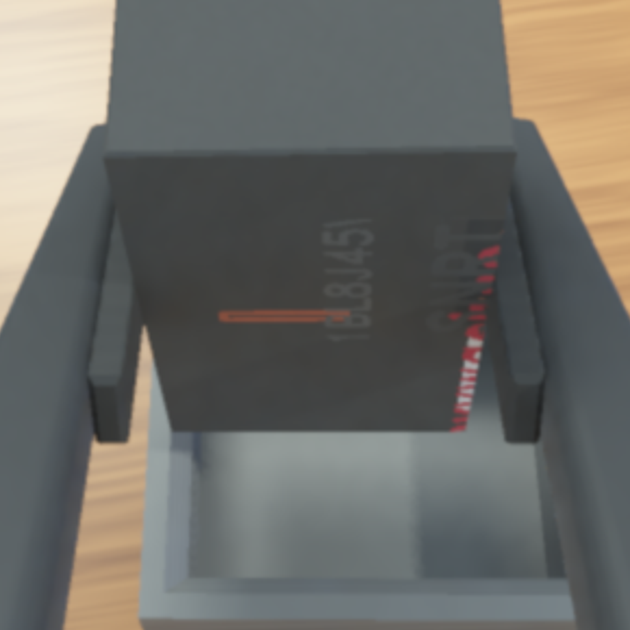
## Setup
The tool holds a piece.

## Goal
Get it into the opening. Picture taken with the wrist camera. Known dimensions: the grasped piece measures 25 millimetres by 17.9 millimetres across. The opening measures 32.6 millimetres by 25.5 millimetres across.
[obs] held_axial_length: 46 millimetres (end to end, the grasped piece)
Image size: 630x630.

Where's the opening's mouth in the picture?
(370, 427)

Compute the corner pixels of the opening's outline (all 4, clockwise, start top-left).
(195, 299), (538, 297), (568, 572), (185, 571)

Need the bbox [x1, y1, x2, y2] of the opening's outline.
[185, 297, 568, 572]

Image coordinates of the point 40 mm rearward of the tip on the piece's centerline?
(308, 85)

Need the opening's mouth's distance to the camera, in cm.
14.1 cm

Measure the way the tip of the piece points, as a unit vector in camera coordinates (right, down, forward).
[0.06, 0.59, 0.81]

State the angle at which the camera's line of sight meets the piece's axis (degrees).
24 deg

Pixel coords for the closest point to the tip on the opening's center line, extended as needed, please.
(372, 394)

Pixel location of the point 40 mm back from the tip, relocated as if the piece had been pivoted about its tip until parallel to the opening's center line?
(312, 84)

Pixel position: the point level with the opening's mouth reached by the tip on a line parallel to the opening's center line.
(316, 370)

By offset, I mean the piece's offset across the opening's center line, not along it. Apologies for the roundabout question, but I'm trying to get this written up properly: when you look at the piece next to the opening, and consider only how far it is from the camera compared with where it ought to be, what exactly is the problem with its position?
It's too far from the camera

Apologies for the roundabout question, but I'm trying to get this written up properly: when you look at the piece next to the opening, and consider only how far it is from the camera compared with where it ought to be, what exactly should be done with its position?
Move it closer to the camera
